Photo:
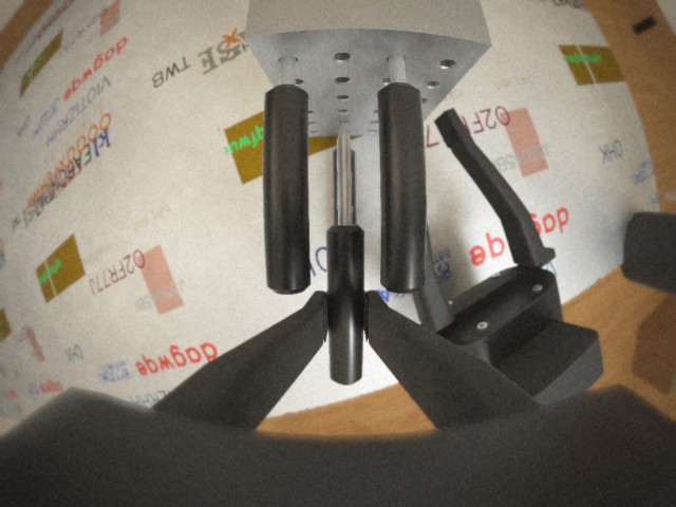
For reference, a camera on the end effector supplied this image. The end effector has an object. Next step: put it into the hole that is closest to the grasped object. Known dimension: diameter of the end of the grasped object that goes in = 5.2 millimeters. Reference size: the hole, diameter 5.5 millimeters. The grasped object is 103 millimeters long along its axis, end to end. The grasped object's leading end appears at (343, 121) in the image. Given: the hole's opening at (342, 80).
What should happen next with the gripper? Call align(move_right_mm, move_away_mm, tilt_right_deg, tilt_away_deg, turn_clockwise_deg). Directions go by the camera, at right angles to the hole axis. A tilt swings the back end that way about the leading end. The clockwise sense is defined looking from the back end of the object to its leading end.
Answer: align(0.0, -0.1, 0, 0, 0)
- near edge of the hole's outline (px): (342, 77)
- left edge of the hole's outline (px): (335, 80)
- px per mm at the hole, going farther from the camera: 1.1
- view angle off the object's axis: 71 degrees
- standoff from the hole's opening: 17 mm
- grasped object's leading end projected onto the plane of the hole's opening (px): (342, 80)
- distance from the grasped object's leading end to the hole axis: 0 mm
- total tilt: 0 degrees
